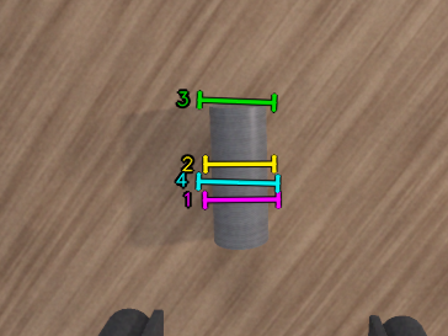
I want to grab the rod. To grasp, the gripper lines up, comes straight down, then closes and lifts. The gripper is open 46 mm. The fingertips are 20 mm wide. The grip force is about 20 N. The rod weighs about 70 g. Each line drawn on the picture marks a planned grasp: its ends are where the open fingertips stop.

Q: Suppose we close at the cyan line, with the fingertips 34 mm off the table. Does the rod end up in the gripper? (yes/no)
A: no
